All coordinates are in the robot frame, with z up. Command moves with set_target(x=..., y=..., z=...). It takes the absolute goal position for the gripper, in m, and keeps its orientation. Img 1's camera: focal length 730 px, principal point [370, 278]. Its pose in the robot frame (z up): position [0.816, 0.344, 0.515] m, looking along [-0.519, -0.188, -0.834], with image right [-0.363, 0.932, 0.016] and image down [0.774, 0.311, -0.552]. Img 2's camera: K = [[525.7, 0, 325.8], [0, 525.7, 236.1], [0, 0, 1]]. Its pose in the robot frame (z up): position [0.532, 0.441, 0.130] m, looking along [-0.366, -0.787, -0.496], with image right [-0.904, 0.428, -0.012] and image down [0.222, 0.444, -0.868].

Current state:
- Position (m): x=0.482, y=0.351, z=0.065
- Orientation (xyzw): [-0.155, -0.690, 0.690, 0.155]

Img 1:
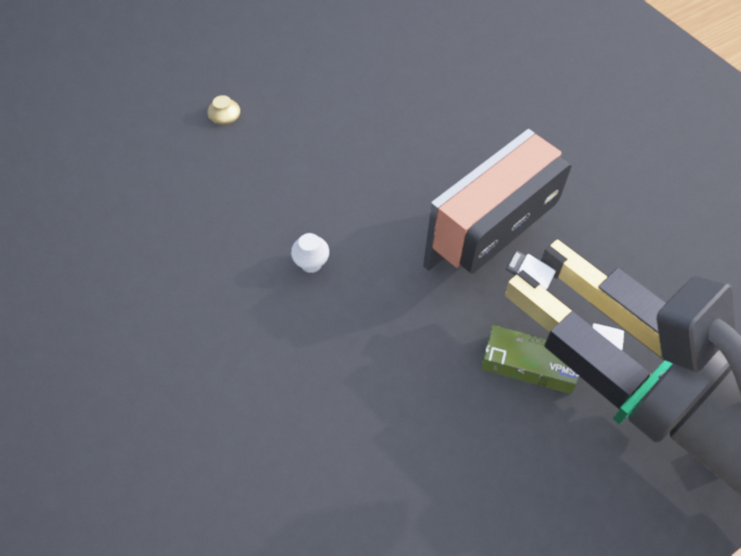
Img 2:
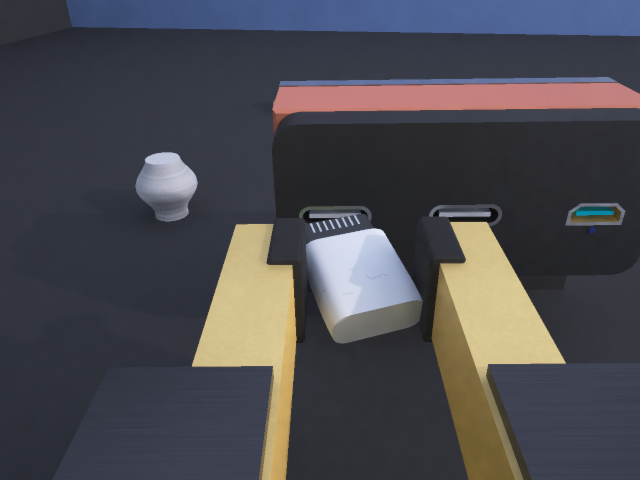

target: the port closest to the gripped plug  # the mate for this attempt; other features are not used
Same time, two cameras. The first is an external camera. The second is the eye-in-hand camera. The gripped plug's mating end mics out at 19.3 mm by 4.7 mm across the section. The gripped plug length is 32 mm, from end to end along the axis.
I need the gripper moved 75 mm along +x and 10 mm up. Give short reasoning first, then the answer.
Now at x=0.482, y=0.351, z=0.065
Move by x=0.075, y=0.000, z=0.010
x: 0.482 + 0.075 = 0.557
y: 0.351 + 0.000 = 0.351
z: 0.065 + 0.010 = 0.075
Answer: set_target(x=0.557, y=0.351, z=0.075)

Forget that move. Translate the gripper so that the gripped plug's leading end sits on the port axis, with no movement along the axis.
set_target(x=0.481, y=0.351, z=0.056)
